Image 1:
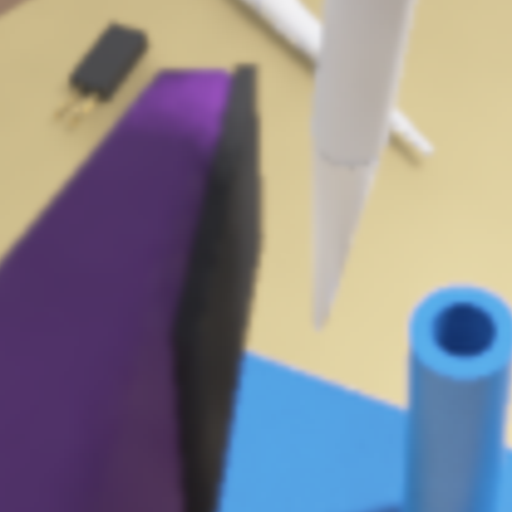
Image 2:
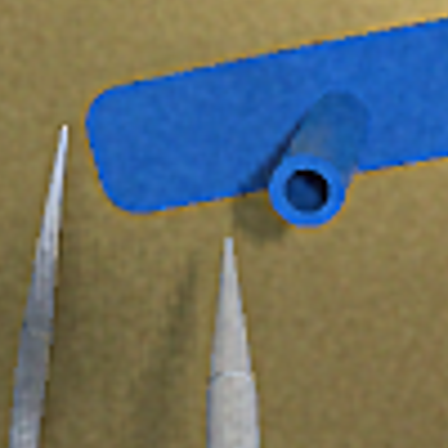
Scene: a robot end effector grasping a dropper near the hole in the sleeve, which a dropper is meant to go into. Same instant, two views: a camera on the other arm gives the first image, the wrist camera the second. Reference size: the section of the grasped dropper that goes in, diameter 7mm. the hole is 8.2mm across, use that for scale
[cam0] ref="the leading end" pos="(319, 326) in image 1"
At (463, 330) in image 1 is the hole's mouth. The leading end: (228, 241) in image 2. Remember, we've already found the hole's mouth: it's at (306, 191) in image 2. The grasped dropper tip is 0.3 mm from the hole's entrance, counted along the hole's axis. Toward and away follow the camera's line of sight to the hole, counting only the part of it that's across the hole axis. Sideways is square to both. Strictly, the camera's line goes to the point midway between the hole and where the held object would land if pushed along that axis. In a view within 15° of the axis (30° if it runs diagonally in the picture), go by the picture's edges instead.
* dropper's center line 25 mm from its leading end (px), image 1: (332, 239)
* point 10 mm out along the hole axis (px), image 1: (467, 281)
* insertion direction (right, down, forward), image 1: [-0.02, 0.74, 0.68]
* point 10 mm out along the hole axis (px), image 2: (298, 208)
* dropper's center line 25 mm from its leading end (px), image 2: (229, 310)
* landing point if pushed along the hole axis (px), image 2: (228, 241)
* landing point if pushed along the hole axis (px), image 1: (319, 327)
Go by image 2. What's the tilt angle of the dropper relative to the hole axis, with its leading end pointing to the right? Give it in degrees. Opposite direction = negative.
-14
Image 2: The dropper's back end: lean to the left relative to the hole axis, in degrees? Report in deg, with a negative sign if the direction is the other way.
-14
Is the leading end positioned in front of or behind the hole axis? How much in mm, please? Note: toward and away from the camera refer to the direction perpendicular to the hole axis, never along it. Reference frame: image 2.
behind, 15.5 mm
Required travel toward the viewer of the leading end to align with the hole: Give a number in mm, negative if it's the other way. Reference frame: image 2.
15.5
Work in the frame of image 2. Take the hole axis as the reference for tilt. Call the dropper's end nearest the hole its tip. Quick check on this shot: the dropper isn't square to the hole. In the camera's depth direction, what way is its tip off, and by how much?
Toward the camera, 2°
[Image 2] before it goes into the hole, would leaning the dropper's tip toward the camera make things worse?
yes
